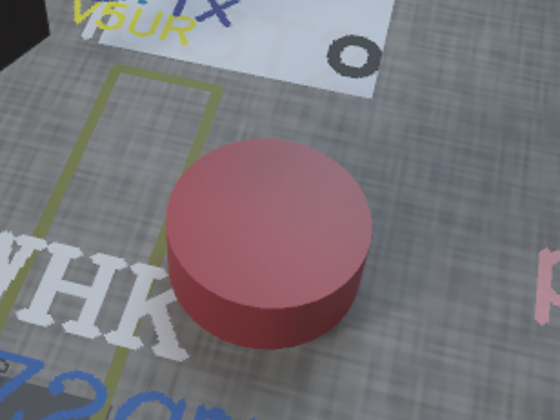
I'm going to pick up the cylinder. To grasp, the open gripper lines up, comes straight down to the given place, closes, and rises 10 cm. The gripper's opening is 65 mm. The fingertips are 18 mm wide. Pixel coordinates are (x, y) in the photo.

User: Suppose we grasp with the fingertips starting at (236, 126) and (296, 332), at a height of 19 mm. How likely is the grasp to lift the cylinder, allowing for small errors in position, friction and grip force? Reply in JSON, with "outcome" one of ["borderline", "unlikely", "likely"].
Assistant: {"outcome": "borderline"}
